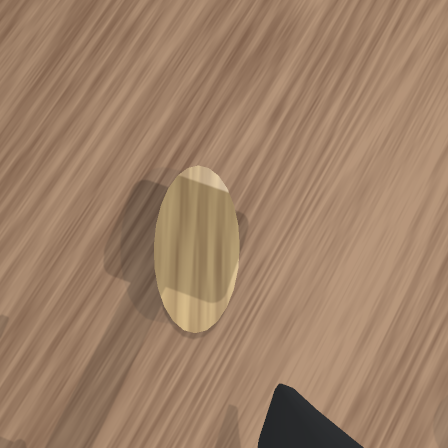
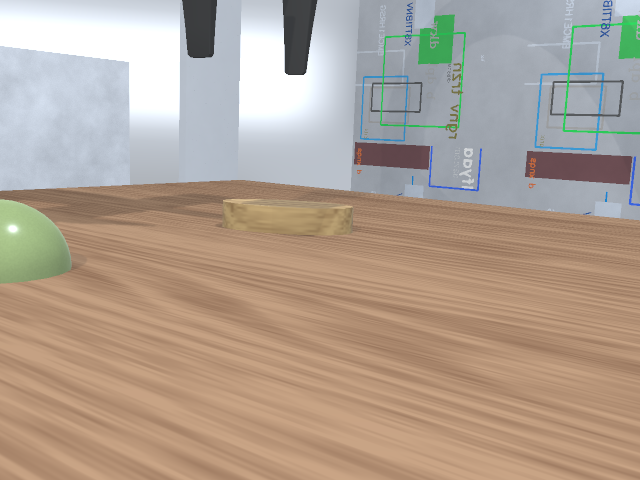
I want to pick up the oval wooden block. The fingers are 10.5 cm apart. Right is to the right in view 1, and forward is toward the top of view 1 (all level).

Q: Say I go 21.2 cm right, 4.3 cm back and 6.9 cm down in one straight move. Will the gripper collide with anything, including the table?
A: No.
